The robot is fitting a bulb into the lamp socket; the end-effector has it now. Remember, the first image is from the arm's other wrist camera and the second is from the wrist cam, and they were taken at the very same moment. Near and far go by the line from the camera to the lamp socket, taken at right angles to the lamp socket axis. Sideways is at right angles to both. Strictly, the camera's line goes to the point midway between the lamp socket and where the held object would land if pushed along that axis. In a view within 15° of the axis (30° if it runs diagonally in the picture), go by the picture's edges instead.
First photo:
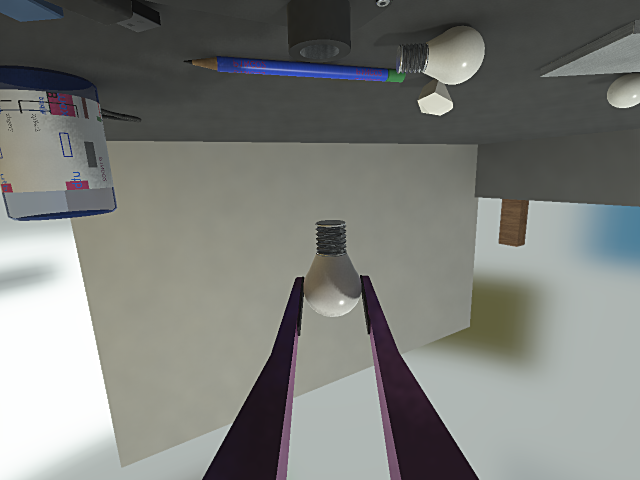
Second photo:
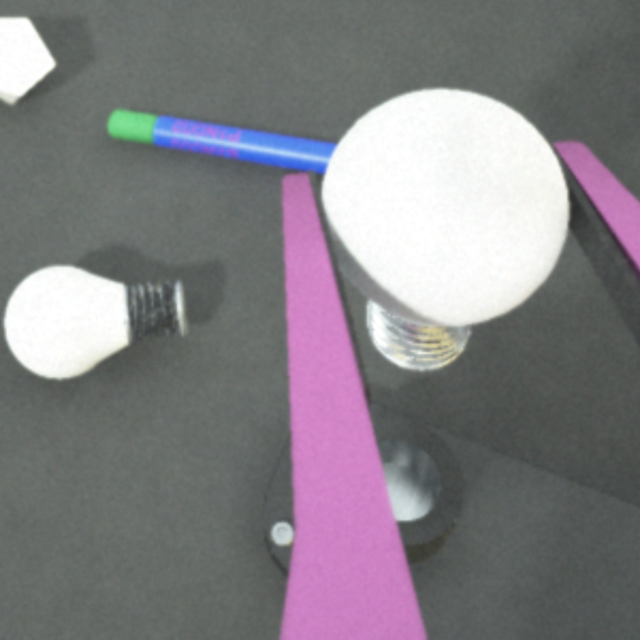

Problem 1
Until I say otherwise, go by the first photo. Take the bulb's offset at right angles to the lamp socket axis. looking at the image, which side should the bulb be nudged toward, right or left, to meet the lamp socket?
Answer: left
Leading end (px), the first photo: (330, 222)
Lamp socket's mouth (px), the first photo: (319, 52)
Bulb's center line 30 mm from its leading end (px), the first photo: (332, 296)
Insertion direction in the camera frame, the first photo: [-0.04, -0.98, -0.21]
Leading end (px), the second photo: (416, 326)
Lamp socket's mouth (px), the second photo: (399, 479)
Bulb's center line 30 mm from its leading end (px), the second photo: (444, 183)
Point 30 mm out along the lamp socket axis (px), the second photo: (413, 413)
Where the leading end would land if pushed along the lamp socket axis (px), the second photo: (387, 480)
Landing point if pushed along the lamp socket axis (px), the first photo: (325, 51)

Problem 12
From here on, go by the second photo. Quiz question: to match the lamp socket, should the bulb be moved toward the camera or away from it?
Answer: Away from it

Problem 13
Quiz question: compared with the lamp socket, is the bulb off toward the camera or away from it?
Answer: Toward it
